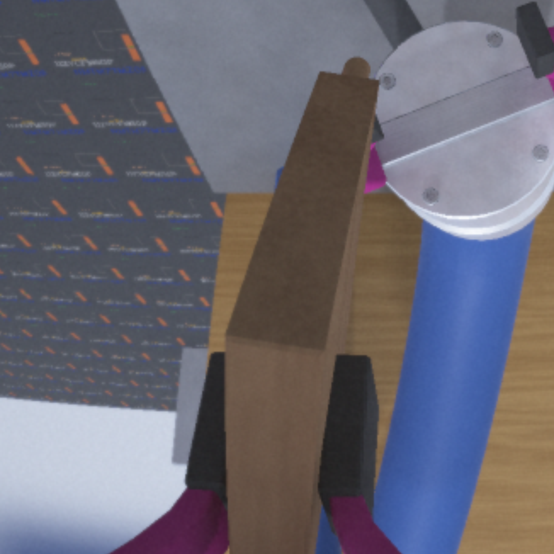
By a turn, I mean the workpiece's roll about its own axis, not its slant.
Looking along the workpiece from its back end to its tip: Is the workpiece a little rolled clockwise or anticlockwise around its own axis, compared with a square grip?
clockwise
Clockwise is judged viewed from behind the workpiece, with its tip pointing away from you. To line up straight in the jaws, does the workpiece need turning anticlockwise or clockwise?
anticlockwise
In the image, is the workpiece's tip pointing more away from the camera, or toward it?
away
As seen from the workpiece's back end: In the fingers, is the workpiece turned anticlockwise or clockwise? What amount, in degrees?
10 degrees clockwise
